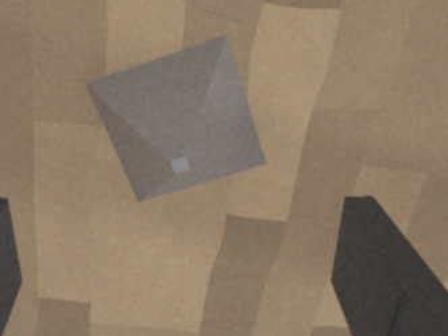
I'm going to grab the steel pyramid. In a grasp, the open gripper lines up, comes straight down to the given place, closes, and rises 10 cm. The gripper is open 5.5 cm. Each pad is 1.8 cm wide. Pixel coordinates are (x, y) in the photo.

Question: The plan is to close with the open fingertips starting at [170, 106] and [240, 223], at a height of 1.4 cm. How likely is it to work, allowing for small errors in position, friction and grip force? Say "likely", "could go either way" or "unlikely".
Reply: unlikely
